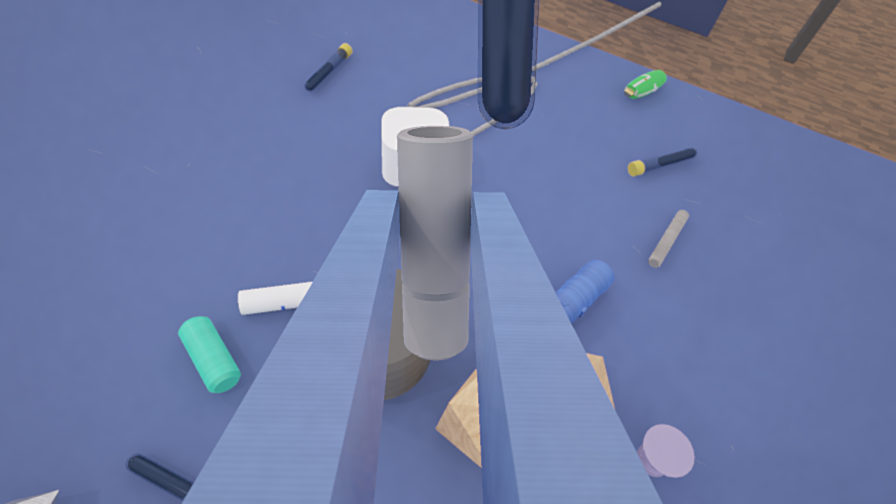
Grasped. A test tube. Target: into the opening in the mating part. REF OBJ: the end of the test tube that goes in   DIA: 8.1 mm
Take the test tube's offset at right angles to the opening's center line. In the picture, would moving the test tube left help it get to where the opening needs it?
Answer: Yes

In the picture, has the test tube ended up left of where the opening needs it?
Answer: No

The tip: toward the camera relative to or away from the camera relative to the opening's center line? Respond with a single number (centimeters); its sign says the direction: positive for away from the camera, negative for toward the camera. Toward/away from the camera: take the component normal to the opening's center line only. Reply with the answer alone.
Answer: -0.77

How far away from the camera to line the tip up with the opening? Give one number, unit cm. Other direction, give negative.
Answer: 0.77

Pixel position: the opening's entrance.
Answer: (434, 132)

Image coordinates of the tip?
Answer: (505, 128)

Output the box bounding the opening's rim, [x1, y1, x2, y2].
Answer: [407, 126, 462, 138]

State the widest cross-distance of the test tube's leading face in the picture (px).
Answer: 26 px

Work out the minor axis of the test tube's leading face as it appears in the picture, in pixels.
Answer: 5 px

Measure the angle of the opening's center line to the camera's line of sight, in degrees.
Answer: 78.7 deg

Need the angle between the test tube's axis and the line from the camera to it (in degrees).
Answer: 79.9 deg

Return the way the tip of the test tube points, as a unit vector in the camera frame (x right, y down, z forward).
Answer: [0.02, 0.92, 0.39]

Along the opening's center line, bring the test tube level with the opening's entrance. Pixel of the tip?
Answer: (504, 143)

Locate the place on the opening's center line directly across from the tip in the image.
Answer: (434, 118)
